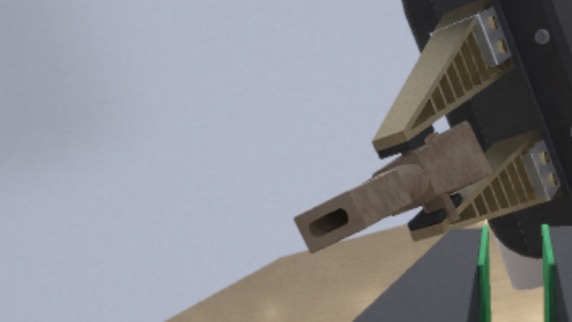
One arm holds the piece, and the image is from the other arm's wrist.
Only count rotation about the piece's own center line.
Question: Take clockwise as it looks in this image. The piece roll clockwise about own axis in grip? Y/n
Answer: no
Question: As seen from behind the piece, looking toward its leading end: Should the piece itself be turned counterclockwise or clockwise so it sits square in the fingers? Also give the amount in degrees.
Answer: counterclockwise, 7°
